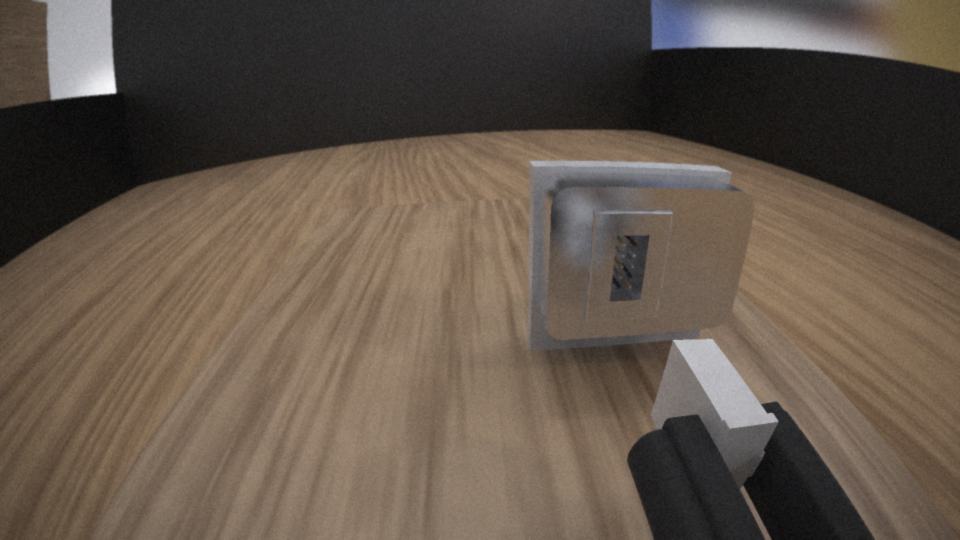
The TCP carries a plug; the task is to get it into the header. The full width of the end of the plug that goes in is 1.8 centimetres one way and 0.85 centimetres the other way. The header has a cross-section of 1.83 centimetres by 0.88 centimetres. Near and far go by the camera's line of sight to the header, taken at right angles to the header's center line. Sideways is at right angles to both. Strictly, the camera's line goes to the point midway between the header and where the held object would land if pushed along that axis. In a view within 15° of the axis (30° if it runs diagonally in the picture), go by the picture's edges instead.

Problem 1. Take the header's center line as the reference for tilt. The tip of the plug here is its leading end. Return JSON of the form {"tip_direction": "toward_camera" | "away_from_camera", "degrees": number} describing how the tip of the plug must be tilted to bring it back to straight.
{"tip_direction": "toward_camera", "degrees": 4}

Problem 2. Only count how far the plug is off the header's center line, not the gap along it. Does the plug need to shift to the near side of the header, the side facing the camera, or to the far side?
near

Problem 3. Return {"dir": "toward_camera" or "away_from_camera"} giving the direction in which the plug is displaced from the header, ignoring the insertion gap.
{"dir": "away_from_camera"}

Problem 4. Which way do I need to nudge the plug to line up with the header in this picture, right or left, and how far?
Right, 4 mm

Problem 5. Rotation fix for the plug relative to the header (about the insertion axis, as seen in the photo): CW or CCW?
CCW

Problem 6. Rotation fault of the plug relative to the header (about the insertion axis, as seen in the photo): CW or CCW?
CW

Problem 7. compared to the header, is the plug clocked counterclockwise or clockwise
clockwise
